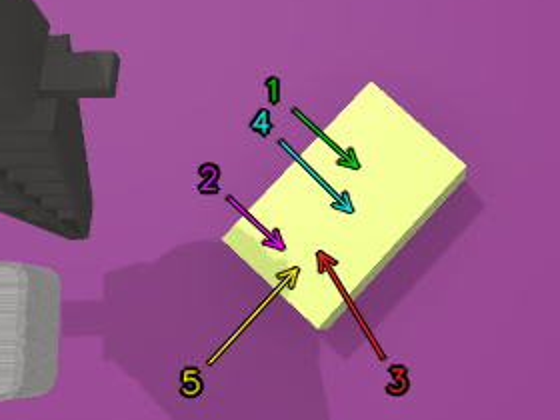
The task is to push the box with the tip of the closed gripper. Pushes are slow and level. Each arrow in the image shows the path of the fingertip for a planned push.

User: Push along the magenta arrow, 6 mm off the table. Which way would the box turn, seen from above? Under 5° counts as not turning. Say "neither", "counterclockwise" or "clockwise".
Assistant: counterclockwise
